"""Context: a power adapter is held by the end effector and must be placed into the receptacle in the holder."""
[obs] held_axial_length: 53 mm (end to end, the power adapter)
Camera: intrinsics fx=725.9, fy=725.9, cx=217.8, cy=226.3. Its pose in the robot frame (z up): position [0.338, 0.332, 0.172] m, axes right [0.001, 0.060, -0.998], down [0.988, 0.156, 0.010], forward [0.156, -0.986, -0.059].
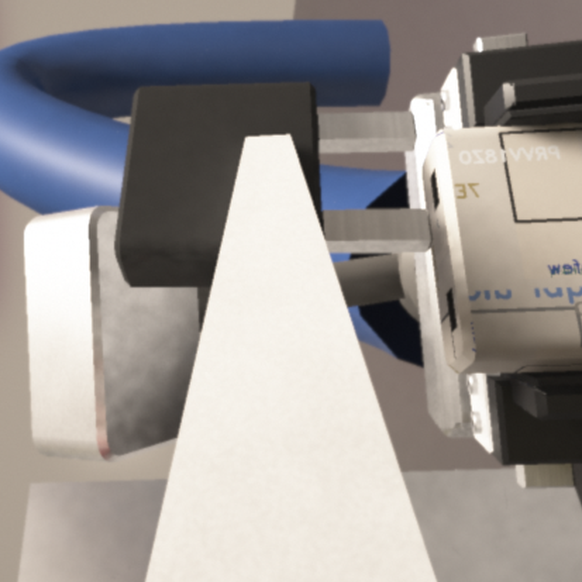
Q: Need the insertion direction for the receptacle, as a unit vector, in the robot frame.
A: [-0.06, 0.13, -0.99]
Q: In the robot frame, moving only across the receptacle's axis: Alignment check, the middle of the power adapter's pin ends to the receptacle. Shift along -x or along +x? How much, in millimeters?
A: +x, 11 mm
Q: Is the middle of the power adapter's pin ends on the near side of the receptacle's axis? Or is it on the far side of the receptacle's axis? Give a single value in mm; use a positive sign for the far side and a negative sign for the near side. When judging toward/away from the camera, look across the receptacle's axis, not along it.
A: 5
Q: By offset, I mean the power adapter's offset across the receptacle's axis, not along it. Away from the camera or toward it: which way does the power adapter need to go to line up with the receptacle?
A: toward
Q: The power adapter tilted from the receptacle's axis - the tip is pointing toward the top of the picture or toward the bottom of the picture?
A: down
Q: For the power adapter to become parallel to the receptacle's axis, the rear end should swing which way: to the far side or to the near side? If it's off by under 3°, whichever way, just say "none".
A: none
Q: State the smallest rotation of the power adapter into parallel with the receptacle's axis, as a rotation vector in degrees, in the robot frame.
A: [-1, 2, 0]
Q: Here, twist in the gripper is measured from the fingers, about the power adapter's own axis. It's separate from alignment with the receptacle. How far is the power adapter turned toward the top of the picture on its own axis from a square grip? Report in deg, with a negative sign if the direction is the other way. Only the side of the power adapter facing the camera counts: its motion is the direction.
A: 0
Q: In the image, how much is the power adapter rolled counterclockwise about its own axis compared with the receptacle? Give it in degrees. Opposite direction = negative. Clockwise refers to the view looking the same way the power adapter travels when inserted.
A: 12
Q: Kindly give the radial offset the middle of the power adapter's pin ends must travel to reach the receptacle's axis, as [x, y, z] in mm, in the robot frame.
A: [11.5, 6.5, 0.2]
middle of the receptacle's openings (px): (443, 248)
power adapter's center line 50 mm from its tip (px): (145, 183)
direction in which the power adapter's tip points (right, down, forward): [1.00, -0.01, -0.08]
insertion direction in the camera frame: [1.00, -0.05, -0.07]
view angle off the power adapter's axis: 79°
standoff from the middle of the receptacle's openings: 2 mm
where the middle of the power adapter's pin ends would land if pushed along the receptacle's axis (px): (433, 178)
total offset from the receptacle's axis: 13 mm
